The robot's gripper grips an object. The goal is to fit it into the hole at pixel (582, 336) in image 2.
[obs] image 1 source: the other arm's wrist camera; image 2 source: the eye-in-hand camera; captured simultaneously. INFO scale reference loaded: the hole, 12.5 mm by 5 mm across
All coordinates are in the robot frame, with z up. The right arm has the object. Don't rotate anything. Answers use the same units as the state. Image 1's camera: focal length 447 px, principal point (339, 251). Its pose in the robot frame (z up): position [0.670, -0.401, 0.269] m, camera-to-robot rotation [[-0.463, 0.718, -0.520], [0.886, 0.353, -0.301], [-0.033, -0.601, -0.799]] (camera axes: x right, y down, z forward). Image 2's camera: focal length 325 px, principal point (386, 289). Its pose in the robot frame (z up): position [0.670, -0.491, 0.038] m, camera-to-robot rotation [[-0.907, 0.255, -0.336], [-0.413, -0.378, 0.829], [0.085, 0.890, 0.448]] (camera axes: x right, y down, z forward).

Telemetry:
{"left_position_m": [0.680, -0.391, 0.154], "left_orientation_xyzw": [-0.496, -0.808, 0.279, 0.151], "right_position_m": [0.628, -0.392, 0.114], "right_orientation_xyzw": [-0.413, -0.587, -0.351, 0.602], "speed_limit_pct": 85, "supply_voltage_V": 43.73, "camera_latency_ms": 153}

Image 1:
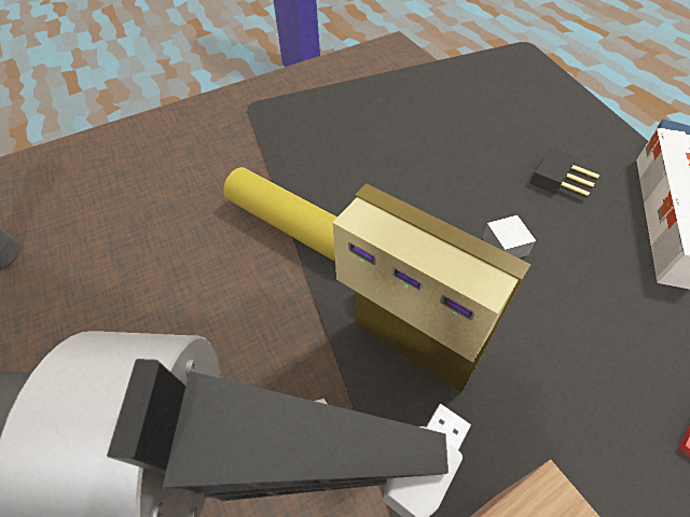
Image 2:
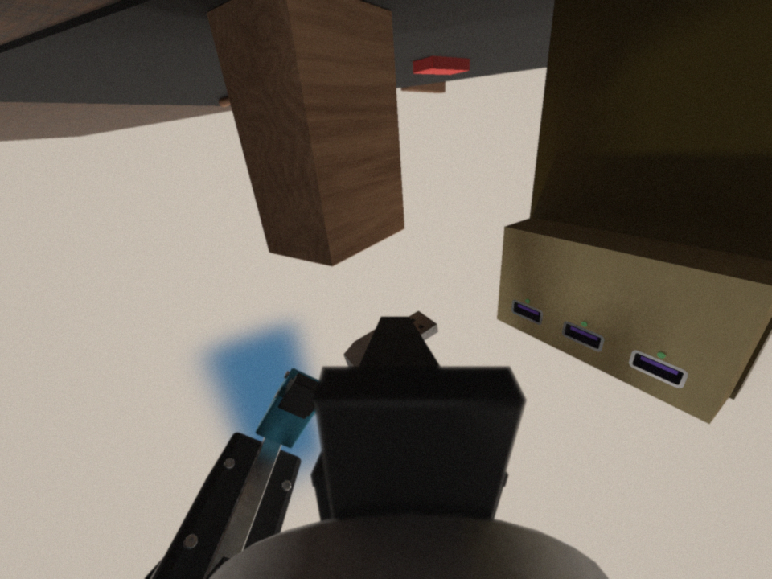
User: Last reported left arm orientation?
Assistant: [-0.496, -0.808, 0.279, 0.151]
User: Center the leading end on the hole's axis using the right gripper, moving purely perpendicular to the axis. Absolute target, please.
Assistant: [0.621, -0.434, 0.116]
